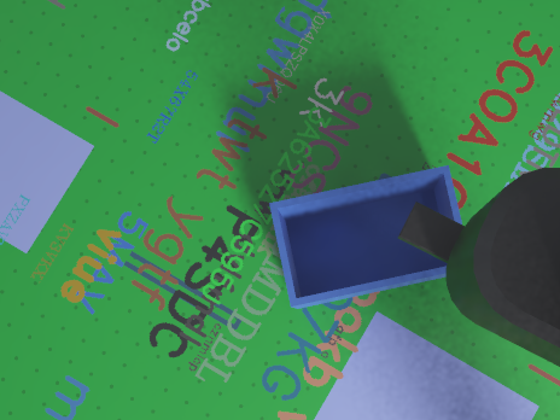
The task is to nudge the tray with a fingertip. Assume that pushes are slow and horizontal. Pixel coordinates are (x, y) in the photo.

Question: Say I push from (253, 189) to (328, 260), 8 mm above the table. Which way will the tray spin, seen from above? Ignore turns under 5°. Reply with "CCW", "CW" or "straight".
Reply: CCW
